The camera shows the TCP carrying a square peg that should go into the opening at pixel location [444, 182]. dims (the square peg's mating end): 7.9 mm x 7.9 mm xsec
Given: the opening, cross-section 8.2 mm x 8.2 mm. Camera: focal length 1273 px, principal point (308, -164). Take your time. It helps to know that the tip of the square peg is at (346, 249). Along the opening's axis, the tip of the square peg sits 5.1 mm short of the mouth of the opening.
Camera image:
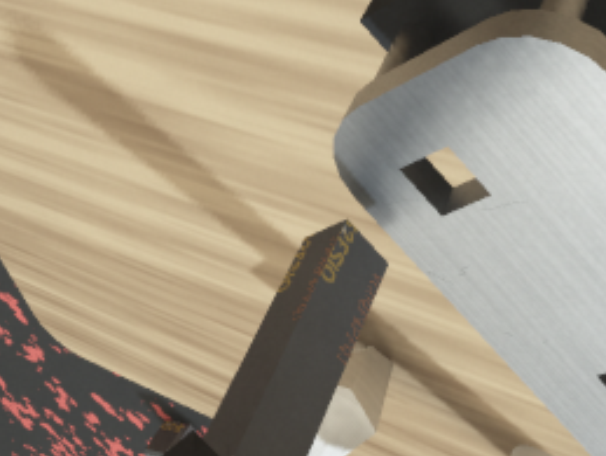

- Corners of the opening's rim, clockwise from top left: (398, 169), (447, 146), (491, 195), (441, 216)
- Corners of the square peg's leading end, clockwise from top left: (304, 237), (347, 217), (389, 262), (345, 280)
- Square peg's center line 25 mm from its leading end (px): (269, 416)
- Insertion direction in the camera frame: [0.36, -0.46, 0.81]
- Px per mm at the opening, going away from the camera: 5.8
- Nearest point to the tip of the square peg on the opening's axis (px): (433, 211)
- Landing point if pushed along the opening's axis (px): (360, 221)
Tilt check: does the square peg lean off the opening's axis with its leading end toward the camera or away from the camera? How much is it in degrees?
0°
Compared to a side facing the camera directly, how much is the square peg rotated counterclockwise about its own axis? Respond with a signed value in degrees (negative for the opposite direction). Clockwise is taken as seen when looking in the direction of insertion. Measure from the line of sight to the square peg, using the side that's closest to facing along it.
-29
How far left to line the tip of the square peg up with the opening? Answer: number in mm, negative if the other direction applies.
-7.6
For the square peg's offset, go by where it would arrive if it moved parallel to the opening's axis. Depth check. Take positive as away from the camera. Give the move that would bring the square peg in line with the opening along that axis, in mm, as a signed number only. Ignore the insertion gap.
-13.0
